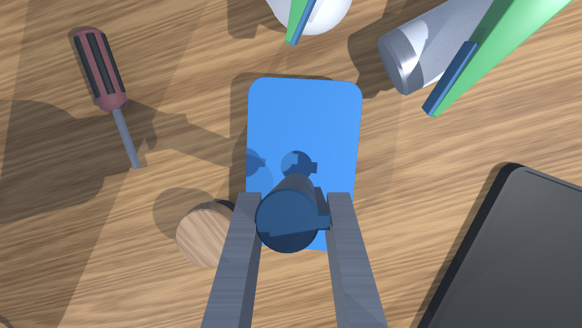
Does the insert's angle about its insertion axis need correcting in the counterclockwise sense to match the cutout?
No.

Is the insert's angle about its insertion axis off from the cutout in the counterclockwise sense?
Yes.

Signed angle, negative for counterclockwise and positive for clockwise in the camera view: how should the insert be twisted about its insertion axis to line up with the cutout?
3°

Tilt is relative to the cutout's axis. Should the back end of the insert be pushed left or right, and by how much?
Left, 2°

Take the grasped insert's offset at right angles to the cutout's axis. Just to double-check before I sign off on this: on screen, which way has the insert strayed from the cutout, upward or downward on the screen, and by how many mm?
Downward, 2 mm

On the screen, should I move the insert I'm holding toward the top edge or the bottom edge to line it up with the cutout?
top

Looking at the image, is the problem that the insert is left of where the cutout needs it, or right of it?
It's right of it.

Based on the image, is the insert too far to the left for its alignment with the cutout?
No

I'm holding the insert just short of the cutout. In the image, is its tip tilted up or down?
Down

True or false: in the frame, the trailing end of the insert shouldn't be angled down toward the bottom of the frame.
False
